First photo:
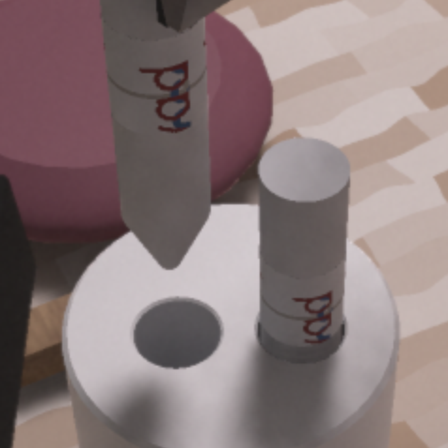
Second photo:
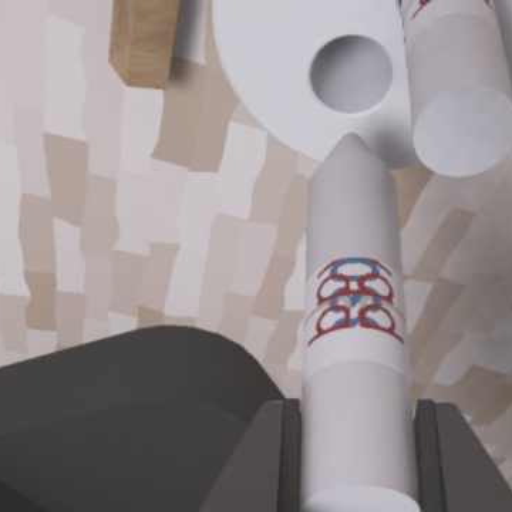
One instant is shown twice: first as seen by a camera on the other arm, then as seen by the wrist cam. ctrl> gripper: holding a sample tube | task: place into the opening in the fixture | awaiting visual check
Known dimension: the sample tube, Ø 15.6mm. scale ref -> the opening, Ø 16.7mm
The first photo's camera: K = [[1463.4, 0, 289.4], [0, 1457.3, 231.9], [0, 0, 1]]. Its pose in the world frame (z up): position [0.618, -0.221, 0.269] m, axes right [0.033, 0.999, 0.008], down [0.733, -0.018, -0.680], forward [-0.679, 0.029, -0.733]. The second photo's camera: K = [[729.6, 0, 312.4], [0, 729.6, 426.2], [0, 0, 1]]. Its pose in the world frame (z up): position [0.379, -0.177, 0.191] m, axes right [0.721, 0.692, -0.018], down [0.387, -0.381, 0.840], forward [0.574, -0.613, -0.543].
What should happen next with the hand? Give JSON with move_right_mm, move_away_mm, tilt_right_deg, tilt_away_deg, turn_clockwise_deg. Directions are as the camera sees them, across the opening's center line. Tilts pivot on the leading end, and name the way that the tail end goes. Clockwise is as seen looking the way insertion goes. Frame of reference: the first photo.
{"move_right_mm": 0.3, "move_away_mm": -0.1, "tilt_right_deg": 0, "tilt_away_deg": 0, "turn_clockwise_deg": 0}
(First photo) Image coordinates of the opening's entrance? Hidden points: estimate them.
[177, 332]
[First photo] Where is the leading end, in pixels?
[169, 261]
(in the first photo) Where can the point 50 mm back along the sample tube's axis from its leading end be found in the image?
[155, 47]
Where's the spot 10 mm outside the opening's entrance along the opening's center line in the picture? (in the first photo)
[174, 298]
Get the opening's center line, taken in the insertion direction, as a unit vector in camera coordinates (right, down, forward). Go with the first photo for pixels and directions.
[-0.01, 0.68, 0.73]
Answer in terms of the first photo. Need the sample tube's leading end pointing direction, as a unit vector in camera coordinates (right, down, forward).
[-0.01, 0.68, 0.73]
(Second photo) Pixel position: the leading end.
[351, 141]
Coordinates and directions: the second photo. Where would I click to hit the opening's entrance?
[351, 78]
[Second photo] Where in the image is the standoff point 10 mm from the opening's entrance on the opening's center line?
[351, 107]
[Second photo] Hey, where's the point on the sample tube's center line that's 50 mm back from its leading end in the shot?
[355, 350]
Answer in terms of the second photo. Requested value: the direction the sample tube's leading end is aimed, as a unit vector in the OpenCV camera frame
[0.02, -0.84, 0.55]
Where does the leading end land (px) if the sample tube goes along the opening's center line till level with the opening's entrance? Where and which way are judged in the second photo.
[350, 79]
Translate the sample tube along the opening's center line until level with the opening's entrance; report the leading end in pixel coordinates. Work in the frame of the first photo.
[175, 332]
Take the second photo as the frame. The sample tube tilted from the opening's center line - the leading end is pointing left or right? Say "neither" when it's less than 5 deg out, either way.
neither
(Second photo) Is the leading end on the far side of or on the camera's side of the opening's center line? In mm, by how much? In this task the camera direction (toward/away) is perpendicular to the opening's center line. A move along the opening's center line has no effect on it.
far side, 0.2 mm
